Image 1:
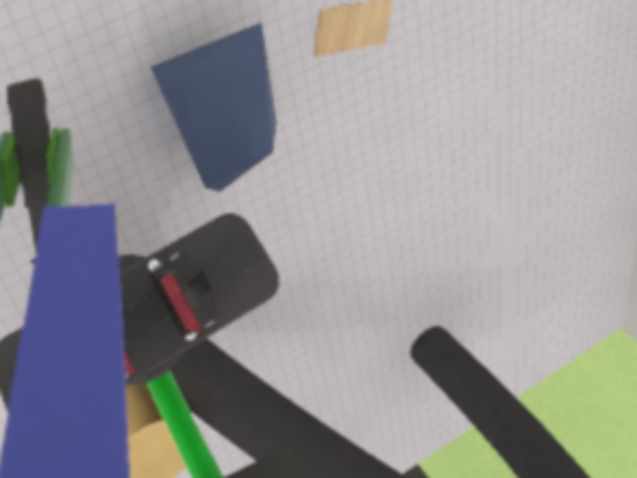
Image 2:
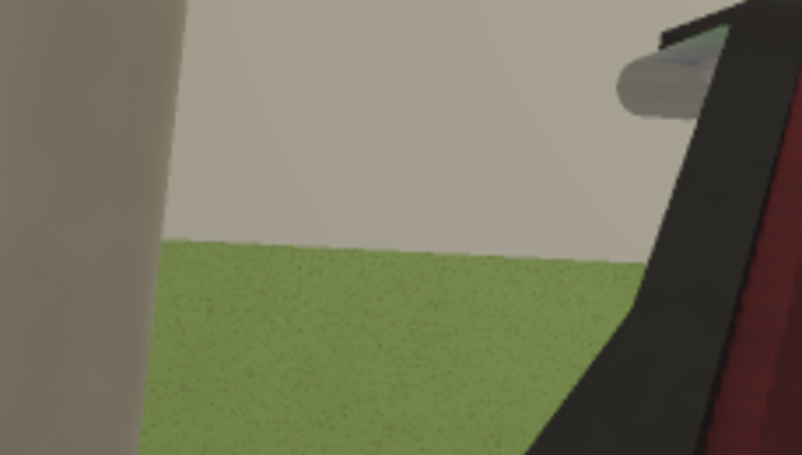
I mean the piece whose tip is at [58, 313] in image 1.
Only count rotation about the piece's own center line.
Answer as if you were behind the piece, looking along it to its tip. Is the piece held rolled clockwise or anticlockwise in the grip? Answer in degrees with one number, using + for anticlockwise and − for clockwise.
19

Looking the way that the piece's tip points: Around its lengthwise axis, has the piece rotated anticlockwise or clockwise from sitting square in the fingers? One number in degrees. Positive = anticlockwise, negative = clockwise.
19

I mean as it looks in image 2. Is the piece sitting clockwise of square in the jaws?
yes

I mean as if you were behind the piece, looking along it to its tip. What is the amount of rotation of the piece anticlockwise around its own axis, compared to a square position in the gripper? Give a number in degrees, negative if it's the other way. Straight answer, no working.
19
